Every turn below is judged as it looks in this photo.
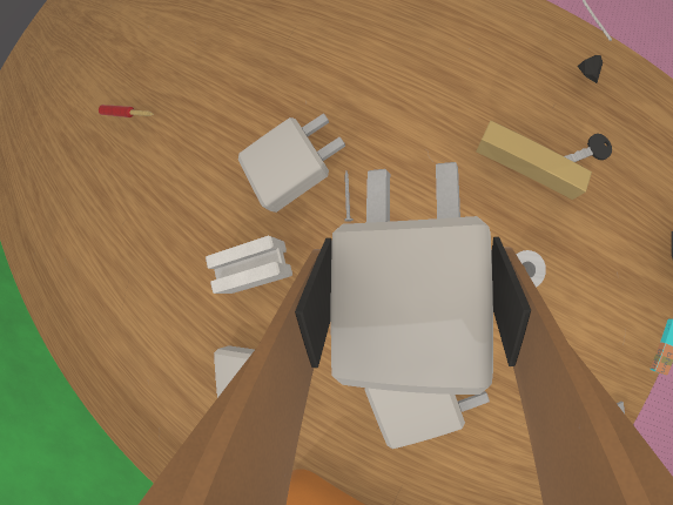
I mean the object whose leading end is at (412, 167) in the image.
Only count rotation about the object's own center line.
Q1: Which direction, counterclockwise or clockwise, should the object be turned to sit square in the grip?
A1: Clockwise

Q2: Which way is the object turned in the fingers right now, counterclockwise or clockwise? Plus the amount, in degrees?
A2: 15 degrees counterclockwise
